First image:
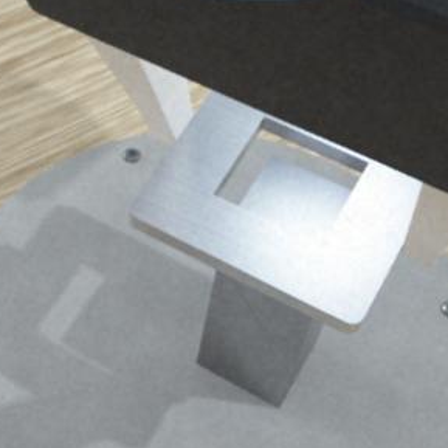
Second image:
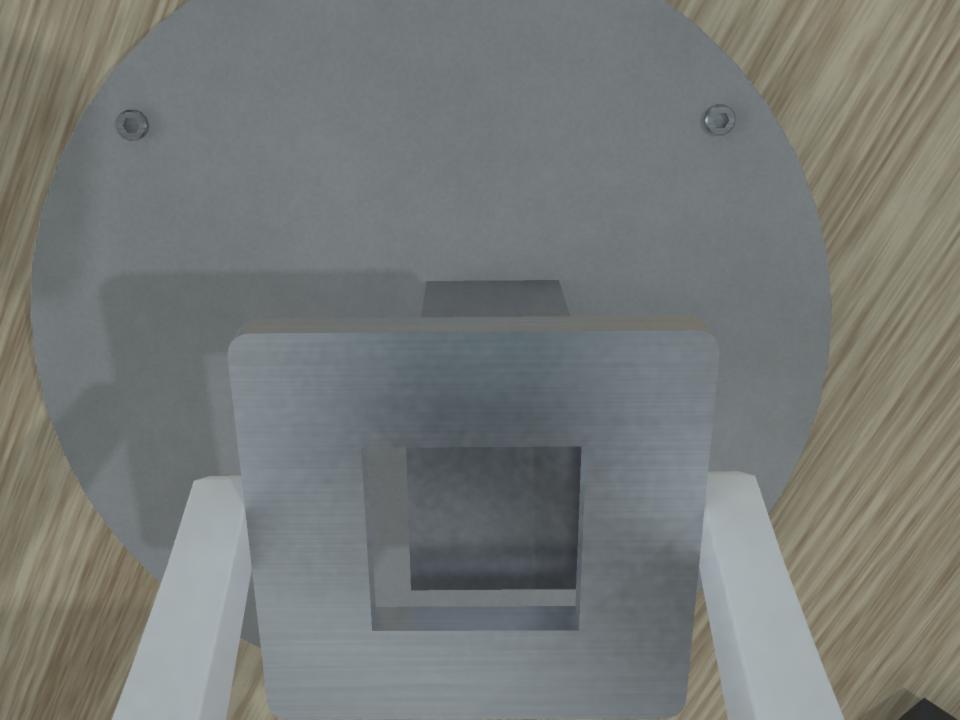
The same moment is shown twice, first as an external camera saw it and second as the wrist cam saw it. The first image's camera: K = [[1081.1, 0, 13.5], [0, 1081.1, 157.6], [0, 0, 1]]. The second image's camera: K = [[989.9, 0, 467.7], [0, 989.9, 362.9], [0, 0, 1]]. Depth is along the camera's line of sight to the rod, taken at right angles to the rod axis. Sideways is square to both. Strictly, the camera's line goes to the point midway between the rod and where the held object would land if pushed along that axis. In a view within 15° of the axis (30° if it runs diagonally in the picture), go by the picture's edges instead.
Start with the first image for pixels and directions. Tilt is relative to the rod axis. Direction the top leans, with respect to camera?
Toward the camera.
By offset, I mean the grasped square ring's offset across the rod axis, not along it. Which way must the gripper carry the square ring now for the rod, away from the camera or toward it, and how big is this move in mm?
Toward the camera, 1.5 mm.
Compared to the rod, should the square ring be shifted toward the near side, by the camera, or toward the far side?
Toward the near side, 1.5 mm.
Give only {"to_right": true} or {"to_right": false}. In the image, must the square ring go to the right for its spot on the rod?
{"to_right": true}
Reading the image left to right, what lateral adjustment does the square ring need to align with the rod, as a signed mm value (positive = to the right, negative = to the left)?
+3.4 mm
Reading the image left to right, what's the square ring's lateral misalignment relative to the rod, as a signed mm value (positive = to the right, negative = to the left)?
-3.4 mm
